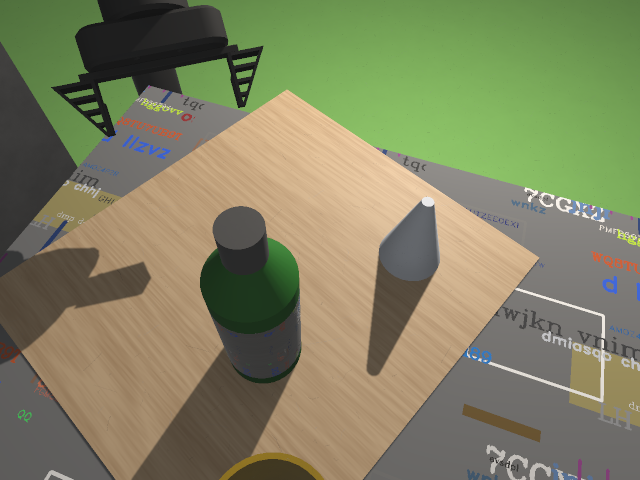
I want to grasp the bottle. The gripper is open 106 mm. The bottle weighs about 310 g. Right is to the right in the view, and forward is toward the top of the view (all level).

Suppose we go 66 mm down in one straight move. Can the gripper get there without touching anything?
Yes
